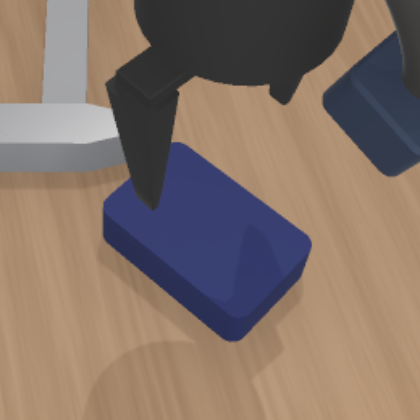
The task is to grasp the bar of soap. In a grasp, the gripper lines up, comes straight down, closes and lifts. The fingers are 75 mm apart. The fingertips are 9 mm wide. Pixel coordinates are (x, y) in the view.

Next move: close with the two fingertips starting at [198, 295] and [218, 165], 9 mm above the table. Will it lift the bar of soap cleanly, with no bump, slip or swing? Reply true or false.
false
